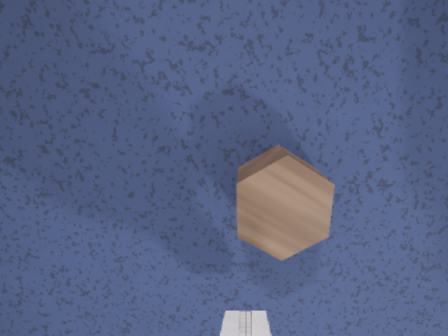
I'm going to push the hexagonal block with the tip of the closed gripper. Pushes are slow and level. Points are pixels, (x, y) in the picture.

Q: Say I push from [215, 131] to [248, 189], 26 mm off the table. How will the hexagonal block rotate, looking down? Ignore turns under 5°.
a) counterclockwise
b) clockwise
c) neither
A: a
